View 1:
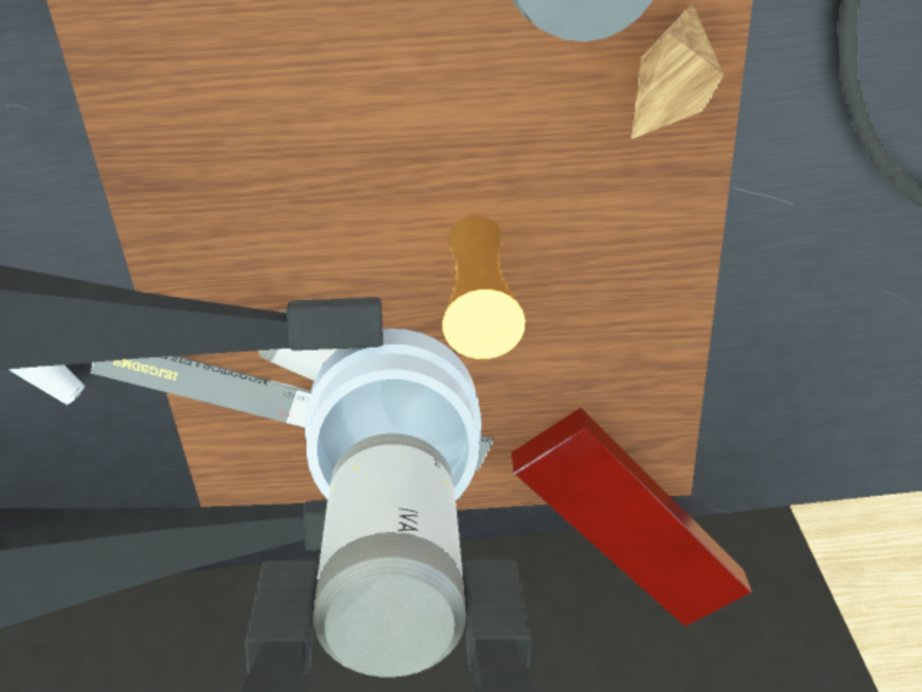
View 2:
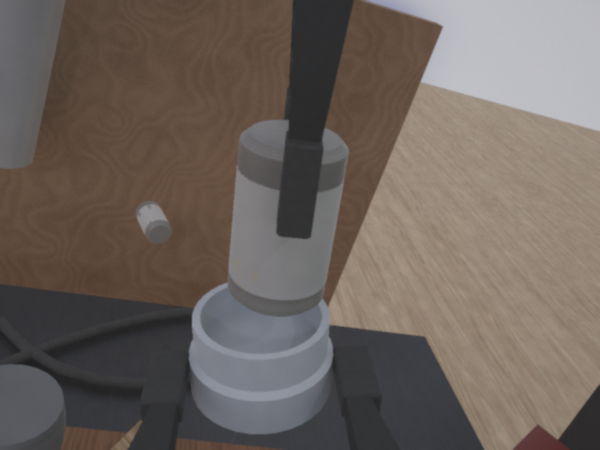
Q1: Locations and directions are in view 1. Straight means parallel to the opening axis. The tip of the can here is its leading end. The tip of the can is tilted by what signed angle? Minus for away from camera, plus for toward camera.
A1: +5.8°
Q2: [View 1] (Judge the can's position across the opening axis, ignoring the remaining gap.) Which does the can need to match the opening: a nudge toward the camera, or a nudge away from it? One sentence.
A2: It needs a nudge toward the camera.
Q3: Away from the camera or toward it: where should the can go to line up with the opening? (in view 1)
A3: Toward it
